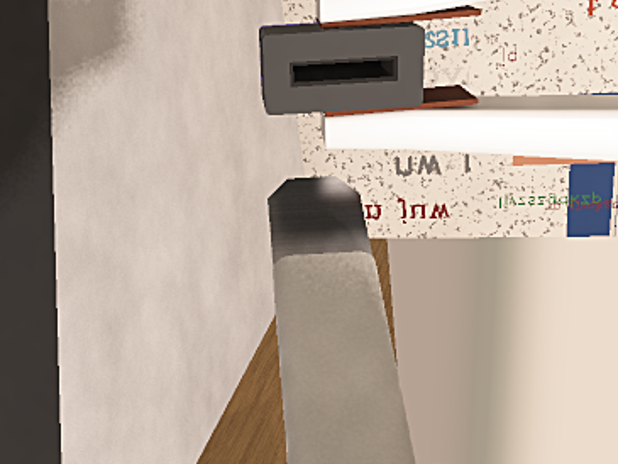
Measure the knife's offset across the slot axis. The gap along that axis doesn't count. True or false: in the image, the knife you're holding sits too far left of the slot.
True
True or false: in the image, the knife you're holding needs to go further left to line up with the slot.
False
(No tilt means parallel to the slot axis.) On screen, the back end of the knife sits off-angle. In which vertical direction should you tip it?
Up
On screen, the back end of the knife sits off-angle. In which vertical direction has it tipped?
Down
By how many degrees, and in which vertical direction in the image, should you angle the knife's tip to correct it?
20° down
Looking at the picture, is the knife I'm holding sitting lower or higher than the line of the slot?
lower
